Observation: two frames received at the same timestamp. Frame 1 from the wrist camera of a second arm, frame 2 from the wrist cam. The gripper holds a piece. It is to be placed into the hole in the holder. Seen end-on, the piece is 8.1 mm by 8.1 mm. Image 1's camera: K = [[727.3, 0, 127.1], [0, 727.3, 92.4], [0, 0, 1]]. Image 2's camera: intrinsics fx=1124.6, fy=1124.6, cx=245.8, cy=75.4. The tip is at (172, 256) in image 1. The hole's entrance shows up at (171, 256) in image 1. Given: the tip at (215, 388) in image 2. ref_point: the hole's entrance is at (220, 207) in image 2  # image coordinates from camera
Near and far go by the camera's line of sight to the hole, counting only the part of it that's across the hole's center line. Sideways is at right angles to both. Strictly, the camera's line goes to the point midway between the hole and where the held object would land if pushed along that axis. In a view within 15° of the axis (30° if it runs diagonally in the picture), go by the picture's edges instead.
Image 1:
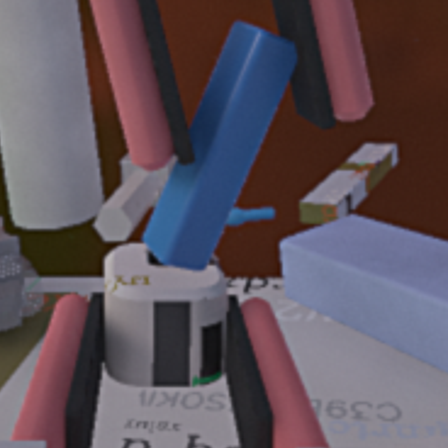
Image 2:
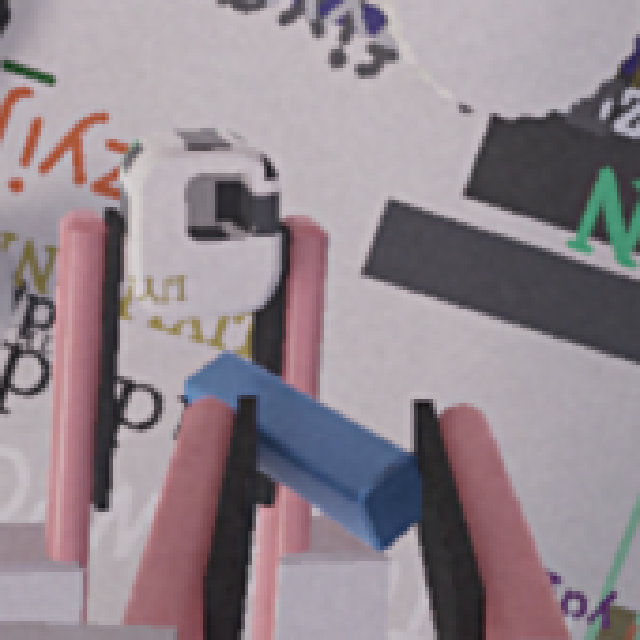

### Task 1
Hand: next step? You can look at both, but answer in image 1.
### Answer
Tilt the piece's back end 22° to the left, pivoting on its tip. Turn it 24° clockwise, as seen from its back end. Move the piece 0.0216 m away from the viewer. Then slide it straight in.
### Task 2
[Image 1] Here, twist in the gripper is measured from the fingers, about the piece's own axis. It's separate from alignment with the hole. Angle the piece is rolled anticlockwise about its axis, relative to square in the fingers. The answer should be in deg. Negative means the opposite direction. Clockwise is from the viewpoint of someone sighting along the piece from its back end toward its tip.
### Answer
24
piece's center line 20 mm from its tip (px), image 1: (225, 133)
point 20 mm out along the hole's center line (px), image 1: (173, 146)
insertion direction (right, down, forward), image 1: [-0.01, 0.99, 0.14]
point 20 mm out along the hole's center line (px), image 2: (249, 243)
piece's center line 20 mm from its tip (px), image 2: (307, 447)
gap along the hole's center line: 0.0081 m
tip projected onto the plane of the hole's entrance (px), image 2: (205, 366)
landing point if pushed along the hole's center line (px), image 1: (171, 309)
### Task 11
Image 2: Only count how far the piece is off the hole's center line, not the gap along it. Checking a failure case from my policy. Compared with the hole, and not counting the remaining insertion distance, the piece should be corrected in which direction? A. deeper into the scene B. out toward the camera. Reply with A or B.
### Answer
B
